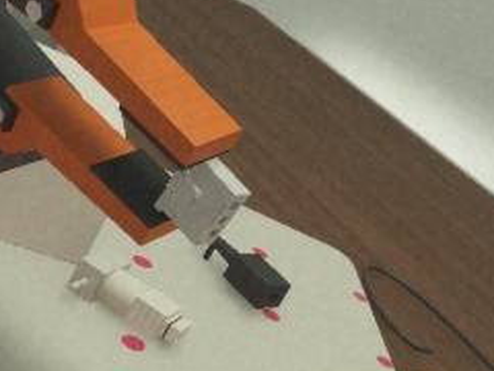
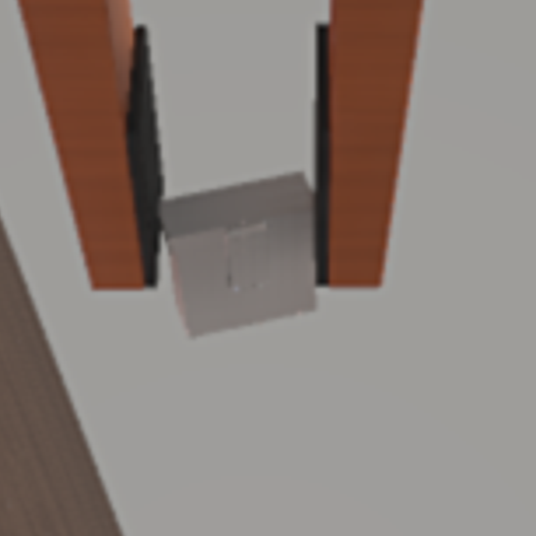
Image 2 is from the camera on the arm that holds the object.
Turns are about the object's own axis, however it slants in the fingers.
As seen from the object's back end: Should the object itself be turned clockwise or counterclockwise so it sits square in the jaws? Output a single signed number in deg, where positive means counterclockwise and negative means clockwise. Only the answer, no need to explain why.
-15
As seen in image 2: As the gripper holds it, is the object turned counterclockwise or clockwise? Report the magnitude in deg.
Counterclockwise, 15 degrees
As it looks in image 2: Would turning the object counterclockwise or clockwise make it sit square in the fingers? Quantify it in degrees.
Clockwise, 15 degrees
